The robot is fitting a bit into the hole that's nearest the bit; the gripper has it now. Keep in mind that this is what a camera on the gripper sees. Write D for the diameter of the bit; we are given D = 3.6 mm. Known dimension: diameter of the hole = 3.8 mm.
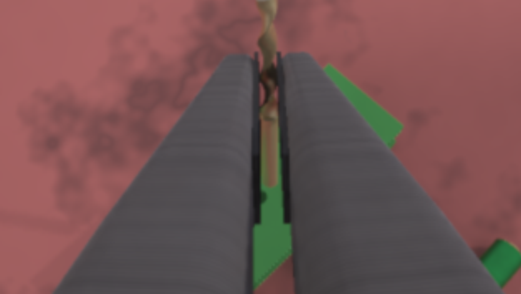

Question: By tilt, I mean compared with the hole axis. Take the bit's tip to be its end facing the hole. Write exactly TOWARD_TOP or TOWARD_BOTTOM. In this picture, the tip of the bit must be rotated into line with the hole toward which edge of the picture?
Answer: TOWARD_TOP
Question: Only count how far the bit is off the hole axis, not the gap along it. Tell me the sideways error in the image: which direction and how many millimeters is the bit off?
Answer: Right, 3.1 mm
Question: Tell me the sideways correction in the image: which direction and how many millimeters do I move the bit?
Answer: Left, 3.1 mm
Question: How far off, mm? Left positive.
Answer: -3.1 mm
